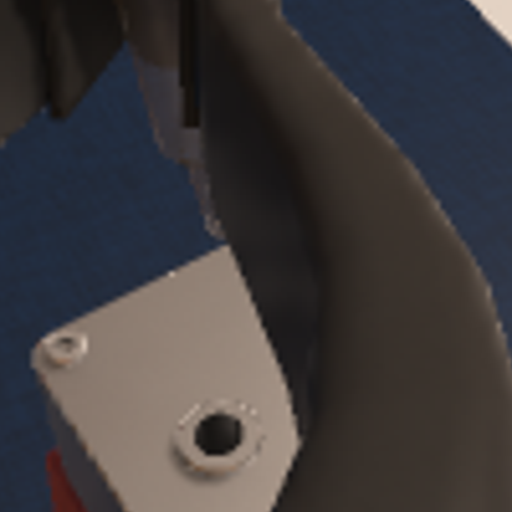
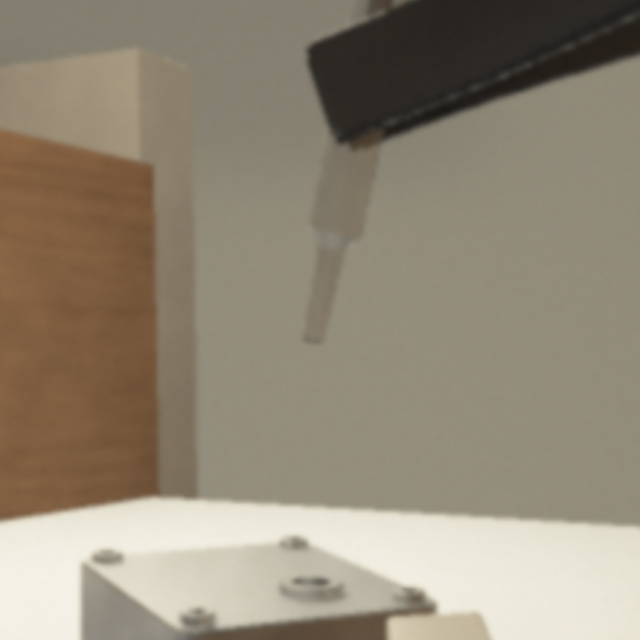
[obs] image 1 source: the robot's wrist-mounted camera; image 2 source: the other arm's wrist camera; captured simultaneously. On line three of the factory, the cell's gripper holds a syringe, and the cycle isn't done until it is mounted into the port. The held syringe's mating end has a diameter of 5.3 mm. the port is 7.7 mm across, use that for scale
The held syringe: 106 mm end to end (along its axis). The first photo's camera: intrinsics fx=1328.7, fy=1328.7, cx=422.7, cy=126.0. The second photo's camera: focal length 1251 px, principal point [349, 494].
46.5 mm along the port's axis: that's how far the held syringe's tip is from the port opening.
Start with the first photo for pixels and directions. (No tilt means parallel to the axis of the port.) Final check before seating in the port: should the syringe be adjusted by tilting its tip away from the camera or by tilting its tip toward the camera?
It should be adjusted by tilting its tip 9° toward the camera.
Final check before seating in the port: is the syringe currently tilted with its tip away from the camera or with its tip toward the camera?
It is tilted with its tip 9° away from the camera.
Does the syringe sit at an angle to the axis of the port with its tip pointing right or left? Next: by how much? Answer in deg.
right, 4°
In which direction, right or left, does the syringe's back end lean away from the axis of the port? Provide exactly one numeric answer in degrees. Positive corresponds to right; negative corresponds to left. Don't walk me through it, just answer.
-4
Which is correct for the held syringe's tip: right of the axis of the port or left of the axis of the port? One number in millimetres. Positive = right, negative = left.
+4
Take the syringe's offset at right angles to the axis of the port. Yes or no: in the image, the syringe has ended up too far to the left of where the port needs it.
No
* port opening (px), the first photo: [219, 434]
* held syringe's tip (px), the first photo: [223, 223]
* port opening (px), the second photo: [311, 581]
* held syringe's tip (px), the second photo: [312, 341]
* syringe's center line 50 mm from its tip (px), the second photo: [366, 74]
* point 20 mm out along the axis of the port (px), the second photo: [314, 480]
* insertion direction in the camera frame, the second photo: [-0.04, 0.98, 0.17]
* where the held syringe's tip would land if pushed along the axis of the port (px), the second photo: [305, 576]
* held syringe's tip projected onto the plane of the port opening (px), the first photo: [245, 424]
